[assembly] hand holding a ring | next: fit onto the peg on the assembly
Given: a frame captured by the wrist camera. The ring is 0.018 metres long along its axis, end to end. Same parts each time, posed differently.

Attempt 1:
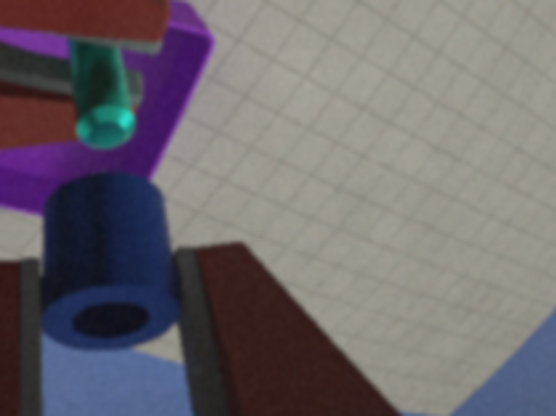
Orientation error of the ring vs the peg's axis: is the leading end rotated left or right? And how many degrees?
right, 2°

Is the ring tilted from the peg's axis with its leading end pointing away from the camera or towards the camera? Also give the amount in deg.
towards, 2°

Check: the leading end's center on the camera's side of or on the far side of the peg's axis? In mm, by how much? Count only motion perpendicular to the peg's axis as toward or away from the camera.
far side, 3.8 mm

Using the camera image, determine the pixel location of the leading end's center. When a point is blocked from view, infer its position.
(103, 209)

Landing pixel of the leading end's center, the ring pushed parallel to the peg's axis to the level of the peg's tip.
(96, 155)

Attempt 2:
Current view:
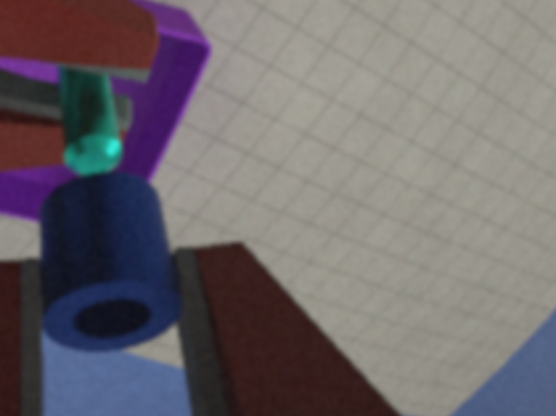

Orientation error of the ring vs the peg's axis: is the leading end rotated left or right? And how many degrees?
0°

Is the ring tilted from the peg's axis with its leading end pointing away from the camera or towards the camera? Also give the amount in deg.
0°

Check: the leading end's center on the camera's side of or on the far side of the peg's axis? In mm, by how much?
0.0 mm

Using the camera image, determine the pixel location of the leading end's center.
(99, 210)

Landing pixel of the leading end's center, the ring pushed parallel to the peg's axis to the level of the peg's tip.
(94, 163)

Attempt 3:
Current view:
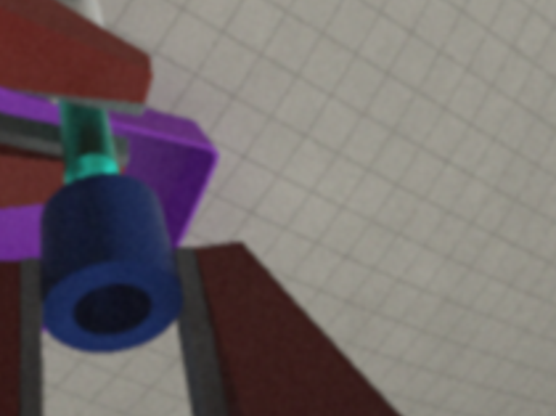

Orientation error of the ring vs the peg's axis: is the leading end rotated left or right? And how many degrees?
0°

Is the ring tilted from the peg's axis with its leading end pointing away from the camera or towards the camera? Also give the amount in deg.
0°

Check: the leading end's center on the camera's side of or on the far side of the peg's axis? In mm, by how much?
camera's side, 2.6 mm

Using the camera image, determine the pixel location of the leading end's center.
(100, 218)

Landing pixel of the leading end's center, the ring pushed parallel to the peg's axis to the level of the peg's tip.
(92, 168)

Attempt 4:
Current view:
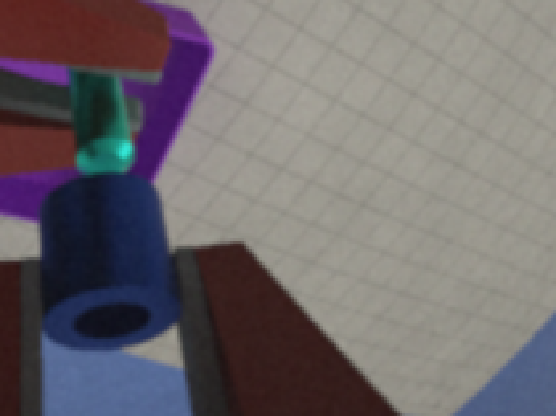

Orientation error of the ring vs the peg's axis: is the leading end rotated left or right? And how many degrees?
0°

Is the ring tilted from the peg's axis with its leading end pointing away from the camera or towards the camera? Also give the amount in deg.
towards, 3°

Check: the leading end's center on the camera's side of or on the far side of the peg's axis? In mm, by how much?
camera's side, 0.4 mm

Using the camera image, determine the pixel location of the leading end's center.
(99, 208)

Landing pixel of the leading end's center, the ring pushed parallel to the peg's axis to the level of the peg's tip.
(94, 166)

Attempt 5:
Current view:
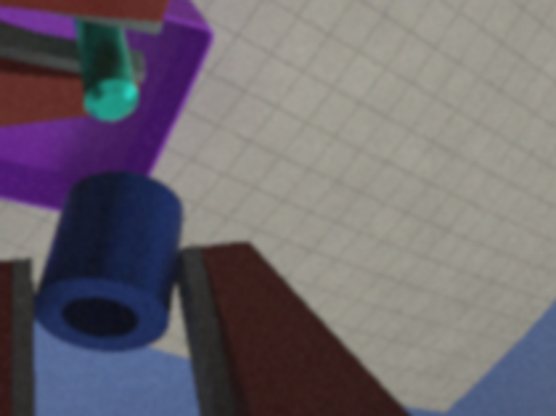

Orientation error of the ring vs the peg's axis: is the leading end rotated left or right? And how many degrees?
right, 15°

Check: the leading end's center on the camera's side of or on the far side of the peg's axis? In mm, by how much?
far side, 2.2 mm

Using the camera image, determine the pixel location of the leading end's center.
(123, 210)

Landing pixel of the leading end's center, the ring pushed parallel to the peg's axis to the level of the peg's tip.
(108, 118)

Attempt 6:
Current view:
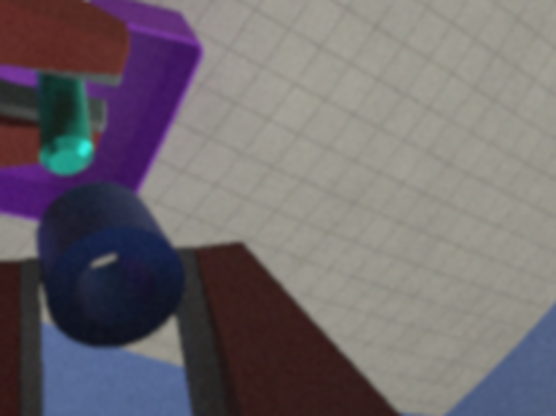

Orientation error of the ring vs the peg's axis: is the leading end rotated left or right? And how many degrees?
left, 5°

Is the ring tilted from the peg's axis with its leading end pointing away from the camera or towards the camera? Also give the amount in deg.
away, 29°

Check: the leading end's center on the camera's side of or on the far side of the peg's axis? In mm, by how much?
camera's side, 0.6 mm

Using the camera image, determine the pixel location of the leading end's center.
(94, 236)

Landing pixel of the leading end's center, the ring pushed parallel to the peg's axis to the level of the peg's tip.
(86, 156)

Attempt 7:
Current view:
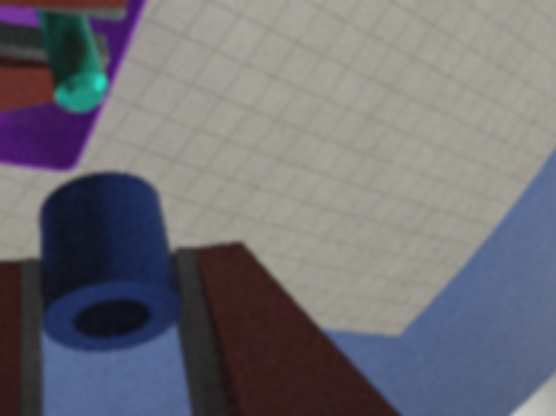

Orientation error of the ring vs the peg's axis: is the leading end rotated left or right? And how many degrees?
right, 5°

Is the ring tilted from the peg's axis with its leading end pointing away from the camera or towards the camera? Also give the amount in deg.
away, 6°

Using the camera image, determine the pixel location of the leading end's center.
(99, 210)

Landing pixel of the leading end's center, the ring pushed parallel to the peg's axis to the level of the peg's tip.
(71, 101)

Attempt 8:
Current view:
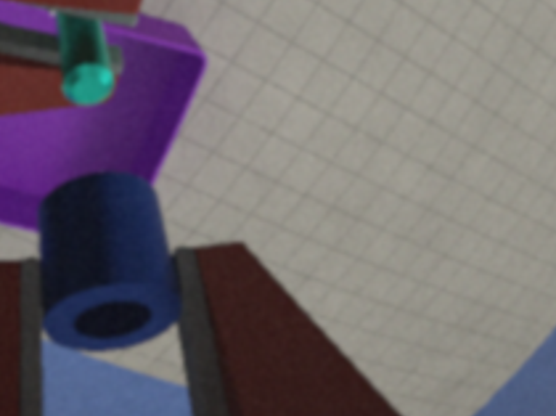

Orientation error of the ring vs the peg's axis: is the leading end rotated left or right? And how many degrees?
0°

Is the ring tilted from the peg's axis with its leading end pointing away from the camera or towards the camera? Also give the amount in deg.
towards, 5°

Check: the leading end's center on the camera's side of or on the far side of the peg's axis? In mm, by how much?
far side, 1.1 mm

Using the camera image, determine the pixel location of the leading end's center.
(98, 209)

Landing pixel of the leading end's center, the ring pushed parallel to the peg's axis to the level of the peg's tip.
(82, 97)
